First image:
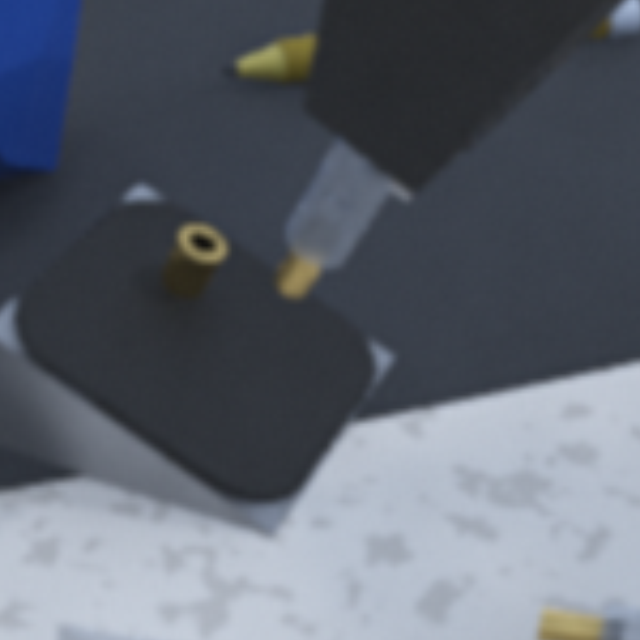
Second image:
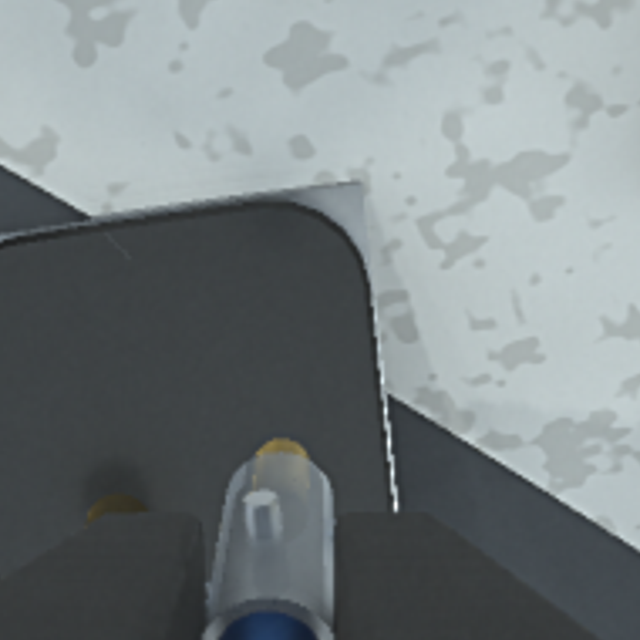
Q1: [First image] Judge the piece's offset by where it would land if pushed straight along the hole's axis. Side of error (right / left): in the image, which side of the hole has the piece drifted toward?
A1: Right
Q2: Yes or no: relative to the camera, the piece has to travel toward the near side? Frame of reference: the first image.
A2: No
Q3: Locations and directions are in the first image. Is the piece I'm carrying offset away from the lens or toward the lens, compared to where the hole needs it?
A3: It's offset toward the lens.
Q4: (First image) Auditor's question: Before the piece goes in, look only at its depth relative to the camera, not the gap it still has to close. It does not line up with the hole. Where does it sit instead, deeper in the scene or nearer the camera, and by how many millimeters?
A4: Nearer the camera, 23 mm
